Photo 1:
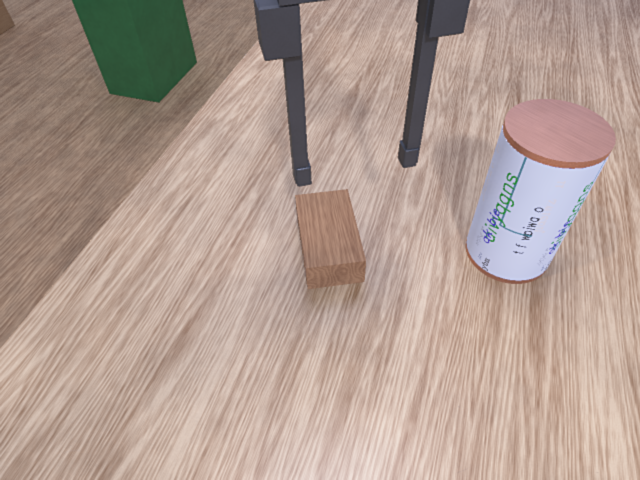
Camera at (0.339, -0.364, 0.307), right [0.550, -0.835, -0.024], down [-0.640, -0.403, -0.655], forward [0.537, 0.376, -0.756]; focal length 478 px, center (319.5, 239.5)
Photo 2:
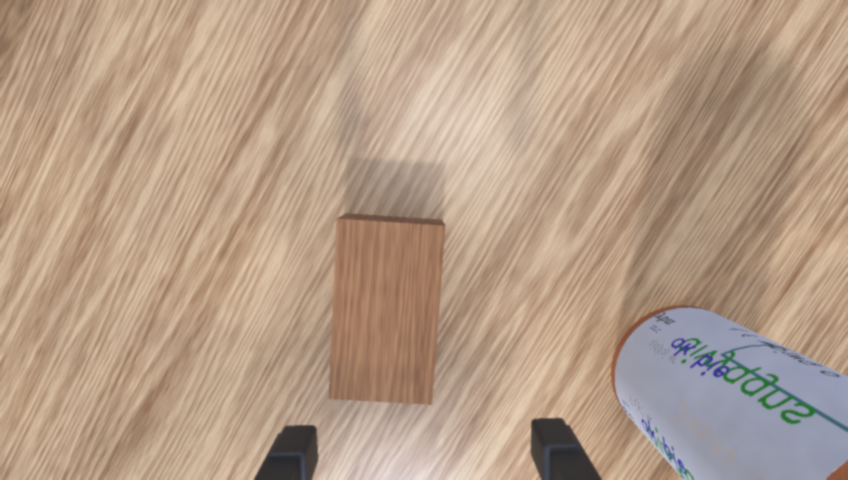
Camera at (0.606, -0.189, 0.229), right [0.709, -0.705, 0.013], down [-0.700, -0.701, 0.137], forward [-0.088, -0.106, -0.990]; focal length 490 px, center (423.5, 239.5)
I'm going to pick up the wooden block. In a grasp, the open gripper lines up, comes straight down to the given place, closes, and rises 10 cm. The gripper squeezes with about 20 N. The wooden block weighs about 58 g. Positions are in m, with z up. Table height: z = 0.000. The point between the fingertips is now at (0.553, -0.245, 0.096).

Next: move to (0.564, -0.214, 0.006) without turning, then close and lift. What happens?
It's held firmly, and lifts cleanly.

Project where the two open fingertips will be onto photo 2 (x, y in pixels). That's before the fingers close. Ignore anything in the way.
(325, 276) and (458, 273)

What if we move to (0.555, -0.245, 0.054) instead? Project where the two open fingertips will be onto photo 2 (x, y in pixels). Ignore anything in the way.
(344, 378) and (509, 374)

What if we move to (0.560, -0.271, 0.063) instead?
(403, 426) and (573, 421)

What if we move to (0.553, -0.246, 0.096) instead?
(321, 446) and (533, 440)

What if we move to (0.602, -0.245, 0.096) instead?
(437, 328) and (656, 322)

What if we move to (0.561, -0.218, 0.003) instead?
(328, 285) and (459, 281)

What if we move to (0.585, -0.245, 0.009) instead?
(404, 293) and (538, 289)

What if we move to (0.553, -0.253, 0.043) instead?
(359, 384) and (514, 379)
